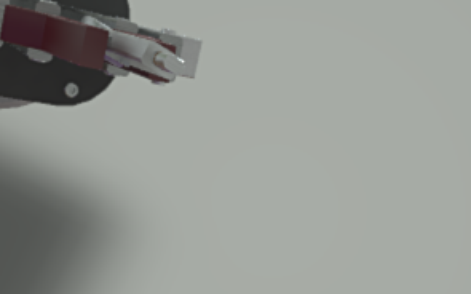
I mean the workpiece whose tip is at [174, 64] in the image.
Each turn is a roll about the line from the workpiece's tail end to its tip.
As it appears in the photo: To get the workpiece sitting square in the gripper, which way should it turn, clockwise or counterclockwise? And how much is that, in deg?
18 degrees counterclockwise

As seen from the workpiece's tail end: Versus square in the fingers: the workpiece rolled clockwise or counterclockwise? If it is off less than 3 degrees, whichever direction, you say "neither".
Counterclockwise

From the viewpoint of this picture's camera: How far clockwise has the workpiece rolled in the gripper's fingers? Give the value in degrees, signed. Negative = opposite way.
18

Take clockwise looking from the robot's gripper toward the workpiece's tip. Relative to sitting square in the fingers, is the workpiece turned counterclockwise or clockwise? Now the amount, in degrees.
18 degrees counterclockwise
